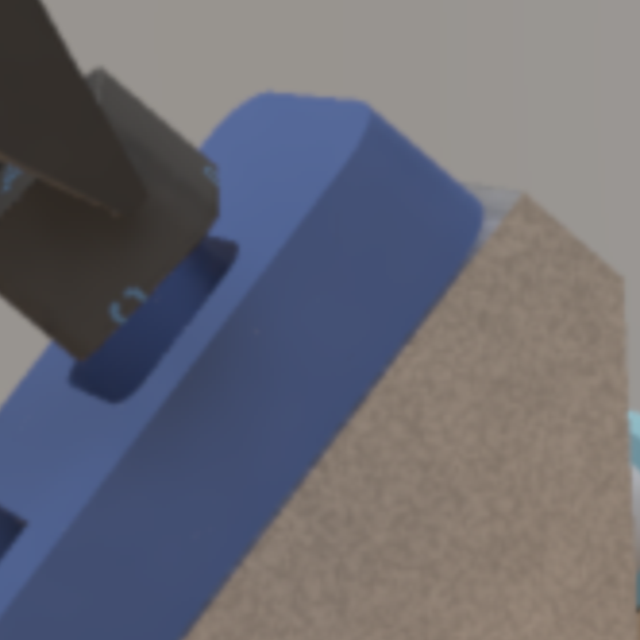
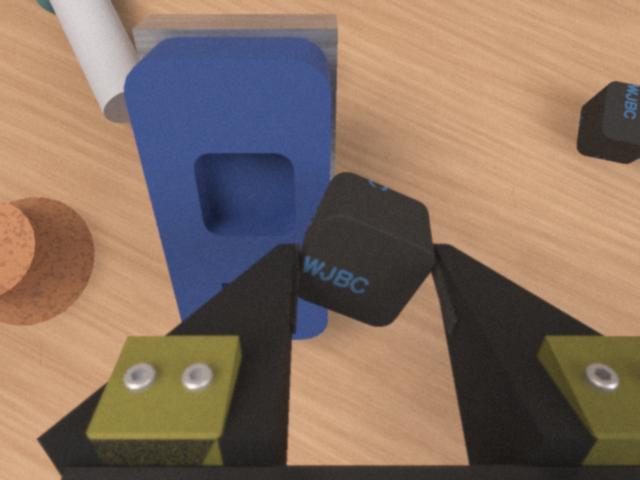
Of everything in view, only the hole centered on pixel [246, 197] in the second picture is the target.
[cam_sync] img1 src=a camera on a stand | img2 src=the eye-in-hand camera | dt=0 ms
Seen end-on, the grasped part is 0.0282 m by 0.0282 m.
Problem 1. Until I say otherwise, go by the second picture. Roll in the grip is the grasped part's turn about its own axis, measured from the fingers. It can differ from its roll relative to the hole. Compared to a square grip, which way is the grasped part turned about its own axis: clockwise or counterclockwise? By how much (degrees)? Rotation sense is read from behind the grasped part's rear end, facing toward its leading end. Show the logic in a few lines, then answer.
Across its leading end, its midline runs from (317, 207) to (409, 246)
Square in the fingers, that would run from (313, 223) to (415, 230)
So it's rolled about 22° clockwise
Answer: 22 deg clockwise
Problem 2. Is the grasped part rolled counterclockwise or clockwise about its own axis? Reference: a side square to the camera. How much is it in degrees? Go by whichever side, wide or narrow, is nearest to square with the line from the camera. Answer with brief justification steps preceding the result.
Across its leading end, its midline runs from (317, 207) to (409, 246)
Square to the camera, that would run from (313, 223) to (415, 230)
So it's rolled about 22° clockwise
Answer: 22 deg clockwise
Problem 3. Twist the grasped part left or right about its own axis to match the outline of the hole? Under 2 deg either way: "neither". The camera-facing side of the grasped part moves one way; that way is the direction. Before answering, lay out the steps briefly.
Across its leading end, its midline runs from (317, 207) to (409, 246)
Matched to the hole, that would run from (313, 223) to (415, 230)
So it's rolled about 22° right
Answer: Left
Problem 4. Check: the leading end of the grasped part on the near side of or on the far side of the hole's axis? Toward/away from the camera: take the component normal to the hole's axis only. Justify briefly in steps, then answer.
The second picture: leading end at (364, 227), hole at (246, 197)
The first picture: leading end at (149, 263), hole at (151, 315)
Let g be the gap along the axis, d the offset away from the second picture's camera, and s the offset to the right in the second picture
s ≈ 34.4 mm
In the second picture it looks 0.4 mm out along the axis: 0.54 g + 0.82 d - 0.18 s = 0.4
In the first picture it looks 4.6 mm out along the axis: 0.94 g - 0.02 d - 0.33 s = 4.6
Solving: g = 16.9 mm, d = -3.1 mm
Answer: Near side
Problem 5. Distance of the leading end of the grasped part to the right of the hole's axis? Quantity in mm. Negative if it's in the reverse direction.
+34.4
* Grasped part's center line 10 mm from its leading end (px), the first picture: (92, 215)
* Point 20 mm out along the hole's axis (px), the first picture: (50, 231)
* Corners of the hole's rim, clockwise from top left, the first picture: (177, 227), (249, 244), (123, 409), (59, 381)
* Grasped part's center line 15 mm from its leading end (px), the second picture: (361, 260)
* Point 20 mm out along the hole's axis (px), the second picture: (237, 235)
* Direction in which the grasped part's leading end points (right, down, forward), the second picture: [0.12, -0.58, 0.81]
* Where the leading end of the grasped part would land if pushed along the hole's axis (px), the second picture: (359, 195)
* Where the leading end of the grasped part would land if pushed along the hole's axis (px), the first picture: (241, 339)
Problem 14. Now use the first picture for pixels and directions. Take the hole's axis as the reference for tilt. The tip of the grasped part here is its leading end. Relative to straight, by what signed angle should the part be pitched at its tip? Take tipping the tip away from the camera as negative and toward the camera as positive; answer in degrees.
-7°
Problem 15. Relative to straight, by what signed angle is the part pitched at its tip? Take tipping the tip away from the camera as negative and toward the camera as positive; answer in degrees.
+7°
